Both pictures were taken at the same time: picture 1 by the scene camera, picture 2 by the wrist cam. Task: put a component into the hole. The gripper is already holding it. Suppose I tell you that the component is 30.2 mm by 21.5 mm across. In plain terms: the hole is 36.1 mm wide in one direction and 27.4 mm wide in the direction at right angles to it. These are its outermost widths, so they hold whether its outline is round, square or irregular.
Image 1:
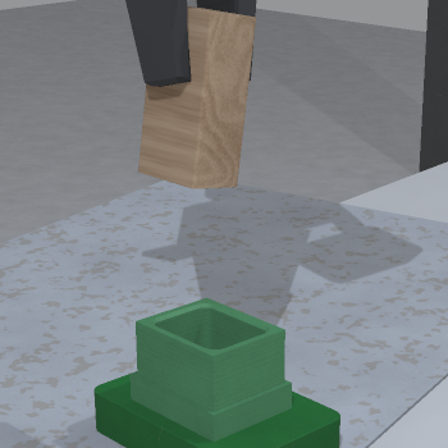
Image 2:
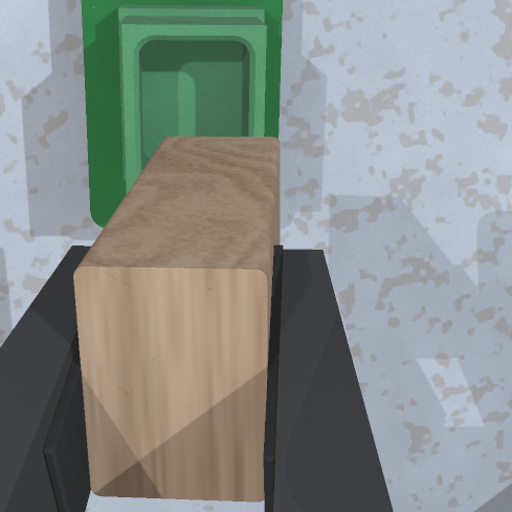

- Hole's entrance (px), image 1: [210, 325]
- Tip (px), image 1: [187, 179]
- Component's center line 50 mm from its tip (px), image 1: [202, 36]
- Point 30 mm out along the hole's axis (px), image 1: [209, 248]
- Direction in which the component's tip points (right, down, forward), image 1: [-0.13, 0.96, 0.25]
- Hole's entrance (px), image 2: [195, 113]
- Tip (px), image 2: [222, 215]
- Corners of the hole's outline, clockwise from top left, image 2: [138, 40], [250, 41], [248, 182], [141, 183]
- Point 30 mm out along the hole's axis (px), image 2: [199, 143]
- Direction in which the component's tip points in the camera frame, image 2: [0.06, -0.30, 0.95]
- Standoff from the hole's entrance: 55.0 mm
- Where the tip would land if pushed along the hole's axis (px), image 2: [207, 142]
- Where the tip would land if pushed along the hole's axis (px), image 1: [190, 322]
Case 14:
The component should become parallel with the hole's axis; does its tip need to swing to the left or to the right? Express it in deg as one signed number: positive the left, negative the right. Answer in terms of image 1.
-7
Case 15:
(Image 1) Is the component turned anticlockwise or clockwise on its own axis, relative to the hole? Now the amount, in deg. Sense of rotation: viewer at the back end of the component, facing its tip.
Anticlockwise, 2 degrees
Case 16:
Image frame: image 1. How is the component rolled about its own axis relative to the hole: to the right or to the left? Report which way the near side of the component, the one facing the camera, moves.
Right
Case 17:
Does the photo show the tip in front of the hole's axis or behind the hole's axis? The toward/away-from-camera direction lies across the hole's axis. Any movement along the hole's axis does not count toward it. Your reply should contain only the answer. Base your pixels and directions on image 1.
Behind
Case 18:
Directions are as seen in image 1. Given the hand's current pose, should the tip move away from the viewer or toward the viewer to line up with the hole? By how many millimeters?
Toward, 3.5 mm
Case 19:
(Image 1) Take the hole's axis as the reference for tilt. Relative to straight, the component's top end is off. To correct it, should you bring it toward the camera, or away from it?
toward
